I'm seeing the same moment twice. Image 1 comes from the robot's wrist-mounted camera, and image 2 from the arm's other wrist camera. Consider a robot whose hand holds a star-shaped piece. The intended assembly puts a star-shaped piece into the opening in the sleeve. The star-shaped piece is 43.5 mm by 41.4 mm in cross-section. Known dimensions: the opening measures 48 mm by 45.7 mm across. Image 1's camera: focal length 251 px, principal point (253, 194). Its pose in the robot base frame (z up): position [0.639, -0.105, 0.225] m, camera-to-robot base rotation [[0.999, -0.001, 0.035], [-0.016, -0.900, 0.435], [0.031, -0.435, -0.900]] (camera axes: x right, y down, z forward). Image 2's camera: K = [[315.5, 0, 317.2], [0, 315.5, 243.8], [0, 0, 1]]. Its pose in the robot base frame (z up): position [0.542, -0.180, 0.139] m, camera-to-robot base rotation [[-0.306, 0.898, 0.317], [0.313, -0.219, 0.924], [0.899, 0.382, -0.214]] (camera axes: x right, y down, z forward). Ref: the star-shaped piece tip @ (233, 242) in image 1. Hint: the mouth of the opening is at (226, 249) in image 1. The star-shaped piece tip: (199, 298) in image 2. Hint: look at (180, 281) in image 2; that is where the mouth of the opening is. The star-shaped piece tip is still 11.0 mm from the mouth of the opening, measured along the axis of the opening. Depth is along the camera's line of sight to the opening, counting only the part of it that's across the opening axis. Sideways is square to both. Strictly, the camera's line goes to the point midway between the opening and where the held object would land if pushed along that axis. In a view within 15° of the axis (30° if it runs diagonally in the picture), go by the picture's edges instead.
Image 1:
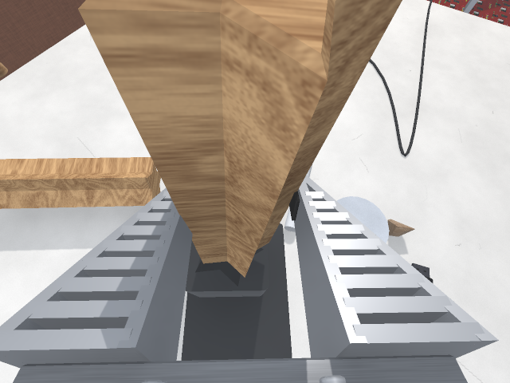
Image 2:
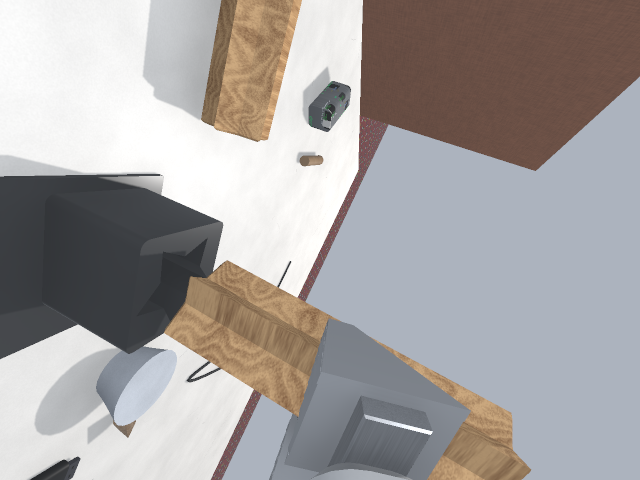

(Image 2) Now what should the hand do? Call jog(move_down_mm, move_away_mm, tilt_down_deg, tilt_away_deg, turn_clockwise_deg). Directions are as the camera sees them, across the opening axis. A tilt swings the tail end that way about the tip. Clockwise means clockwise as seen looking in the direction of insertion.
jog(-3.1, -4.4, -3, -2, 0)
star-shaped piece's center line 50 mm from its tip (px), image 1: (235, 215)
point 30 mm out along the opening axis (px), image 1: (223, 237)
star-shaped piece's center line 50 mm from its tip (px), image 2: (287, 350)
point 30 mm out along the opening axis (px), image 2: (232, 308)
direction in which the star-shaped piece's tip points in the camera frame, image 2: [-0.88, -0.43, 0.20]
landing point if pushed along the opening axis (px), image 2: (180, 289)
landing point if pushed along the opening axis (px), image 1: (234, 247)
